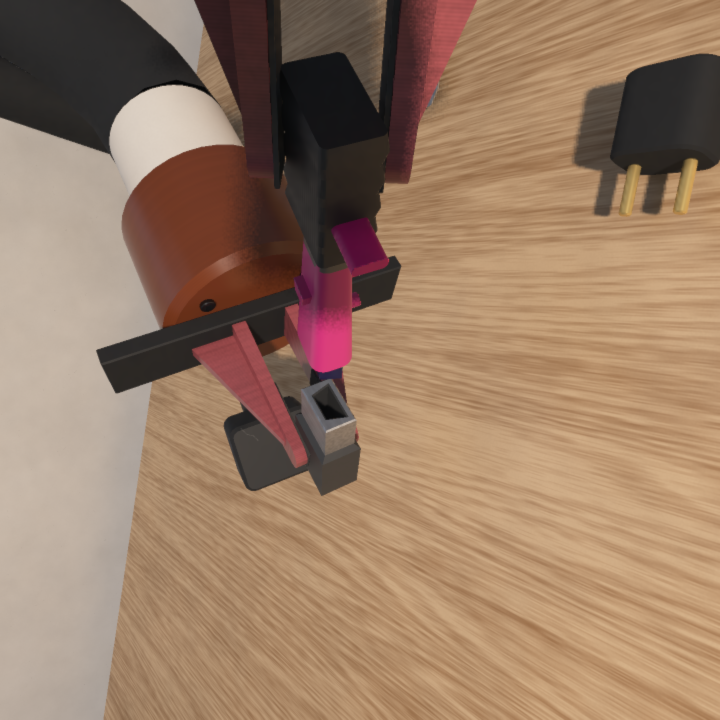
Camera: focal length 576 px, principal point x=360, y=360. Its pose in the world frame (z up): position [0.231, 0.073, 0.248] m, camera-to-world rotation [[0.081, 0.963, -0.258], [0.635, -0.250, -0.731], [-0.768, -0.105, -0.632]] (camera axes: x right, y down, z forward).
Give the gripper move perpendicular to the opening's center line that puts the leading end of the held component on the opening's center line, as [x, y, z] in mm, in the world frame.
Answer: [-0.8, 0.6, -1.6]
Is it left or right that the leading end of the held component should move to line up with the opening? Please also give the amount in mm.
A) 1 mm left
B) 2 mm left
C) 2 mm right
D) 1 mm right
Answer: C
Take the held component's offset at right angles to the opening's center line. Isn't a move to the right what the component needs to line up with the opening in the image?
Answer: Yes
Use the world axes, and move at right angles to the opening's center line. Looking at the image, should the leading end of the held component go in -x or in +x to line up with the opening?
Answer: -x
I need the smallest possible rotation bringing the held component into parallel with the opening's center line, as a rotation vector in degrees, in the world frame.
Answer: [-1, -7, 10]
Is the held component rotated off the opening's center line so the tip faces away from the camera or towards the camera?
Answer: away
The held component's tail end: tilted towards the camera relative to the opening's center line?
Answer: yes
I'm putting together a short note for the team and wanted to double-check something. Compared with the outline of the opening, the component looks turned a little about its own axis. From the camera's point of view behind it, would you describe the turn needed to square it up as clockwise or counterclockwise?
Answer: Counterclockwise
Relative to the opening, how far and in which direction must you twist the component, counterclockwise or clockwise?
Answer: Twist it 5° counterclockwise.
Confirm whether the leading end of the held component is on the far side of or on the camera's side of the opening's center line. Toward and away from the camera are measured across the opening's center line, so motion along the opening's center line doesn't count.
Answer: camera's side
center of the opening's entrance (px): x=328, y=403
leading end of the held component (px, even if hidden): x=323, y=364
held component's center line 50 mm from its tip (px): x=328, y=237
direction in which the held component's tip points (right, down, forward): [-0.07, 0.43, 0.90]
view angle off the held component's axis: 25°
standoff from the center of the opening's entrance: 19 mm
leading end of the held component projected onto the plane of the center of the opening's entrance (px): x=322, y=406
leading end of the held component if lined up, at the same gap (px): x=330, y=361
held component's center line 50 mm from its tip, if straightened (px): x=327, y=191
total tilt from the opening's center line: 13°
